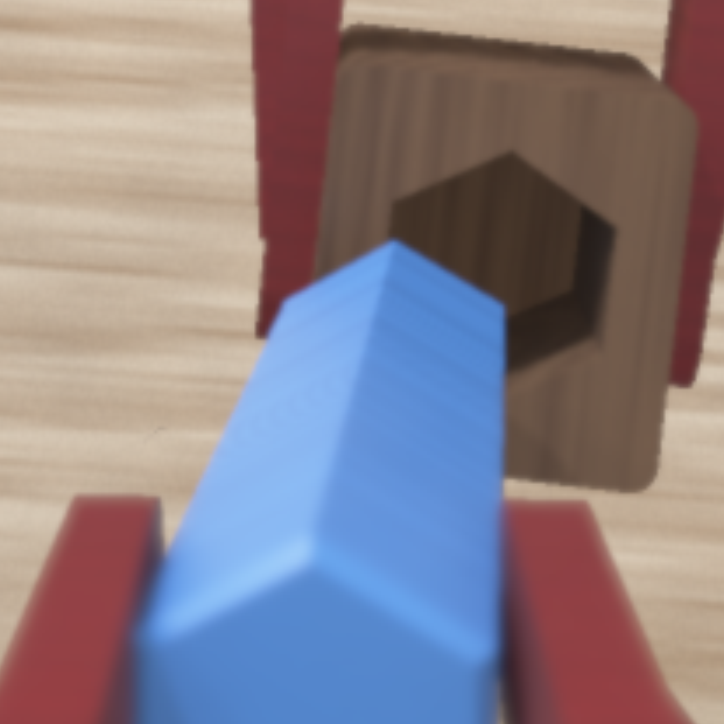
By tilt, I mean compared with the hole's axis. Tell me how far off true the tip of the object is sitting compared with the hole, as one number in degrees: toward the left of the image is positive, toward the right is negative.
-5°
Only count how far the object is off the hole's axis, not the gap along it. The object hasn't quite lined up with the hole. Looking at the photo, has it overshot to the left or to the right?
It has overshot to the left.
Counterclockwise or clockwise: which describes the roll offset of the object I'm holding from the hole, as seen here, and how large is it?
Counterclockwise, 6°.
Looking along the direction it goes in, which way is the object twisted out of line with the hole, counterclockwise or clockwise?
It's twisted 6° counterclockwise out of line.
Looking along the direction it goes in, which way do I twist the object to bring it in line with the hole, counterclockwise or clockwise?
Twist it 6° clockwise.
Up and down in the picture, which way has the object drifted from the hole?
Down
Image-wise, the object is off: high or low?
Low
